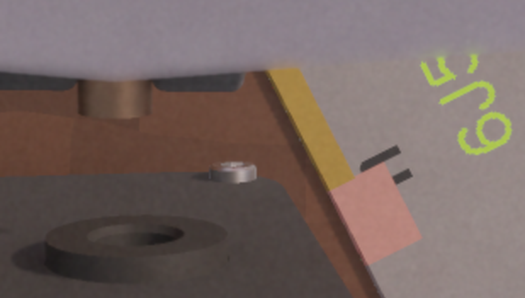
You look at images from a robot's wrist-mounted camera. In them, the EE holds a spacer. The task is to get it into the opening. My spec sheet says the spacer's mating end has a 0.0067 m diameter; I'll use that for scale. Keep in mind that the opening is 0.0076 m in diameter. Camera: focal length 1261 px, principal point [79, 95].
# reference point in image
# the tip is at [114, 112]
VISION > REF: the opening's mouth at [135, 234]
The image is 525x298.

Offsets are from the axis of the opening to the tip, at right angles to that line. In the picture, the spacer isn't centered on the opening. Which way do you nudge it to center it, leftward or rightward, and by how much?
Rightward, 1.6 mm
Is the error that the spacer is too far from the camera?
No
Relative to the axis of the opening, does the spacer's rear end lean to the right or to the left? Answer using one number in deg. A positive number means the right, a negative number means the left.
+2
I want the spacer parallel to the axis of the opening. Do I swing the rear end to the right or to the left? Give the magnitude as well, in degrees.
Left, 2°
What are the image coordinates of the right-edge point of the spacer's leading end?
[151, 112]
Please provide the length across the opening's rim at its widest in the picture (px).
82 px
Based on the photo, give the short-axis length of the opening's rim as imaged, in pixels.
19 px
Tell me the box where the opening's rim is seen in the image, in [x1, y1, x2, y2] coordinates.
[94, 225, 176, 244]
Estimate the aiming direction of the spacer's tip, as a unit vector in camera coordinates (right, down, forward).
[0.00, 0.99, 0.14]
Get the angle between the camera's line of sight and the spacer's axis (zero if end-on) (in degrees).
81°
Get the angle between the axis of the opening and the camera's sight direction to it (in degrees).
77°
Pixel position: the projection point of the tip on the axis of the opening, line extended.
[131, 109]
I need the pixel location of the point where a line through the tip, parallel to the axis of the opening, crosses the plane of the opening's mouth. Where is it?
[118, 238]
